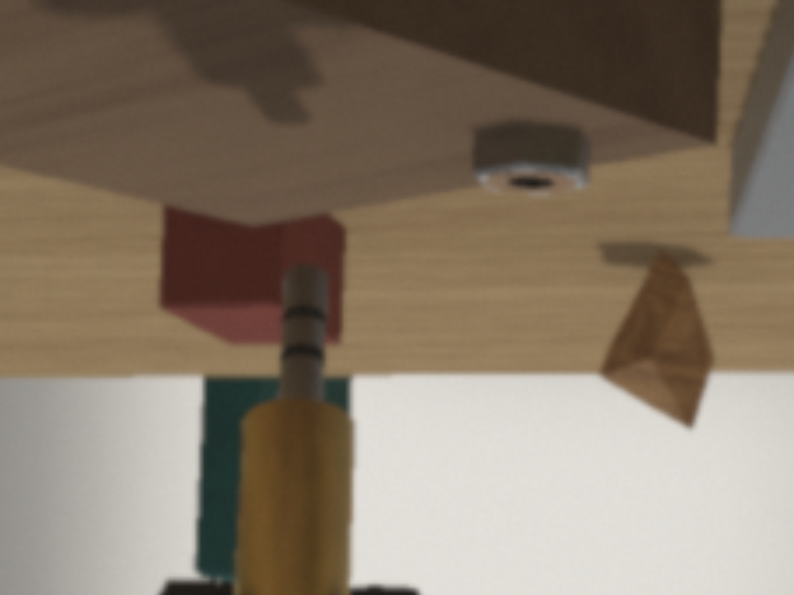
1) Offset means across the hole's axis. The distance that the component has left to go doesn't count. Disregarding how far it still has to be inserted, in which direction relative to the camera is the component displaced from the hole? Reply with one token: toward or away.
away

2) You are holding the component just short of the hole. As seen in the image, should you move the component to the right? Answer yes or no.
Yes

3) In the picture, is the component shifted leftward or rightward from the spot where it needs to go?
It's shifted leftward.

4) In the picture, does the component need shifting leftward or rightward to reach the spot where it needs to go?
It needs shifting rightward.

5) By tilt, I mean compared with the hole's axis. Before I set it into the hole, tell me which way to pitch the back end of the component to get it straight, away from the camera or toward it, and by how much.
Away from the camera by 21°

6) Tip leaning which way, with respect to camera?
Away from the camera.
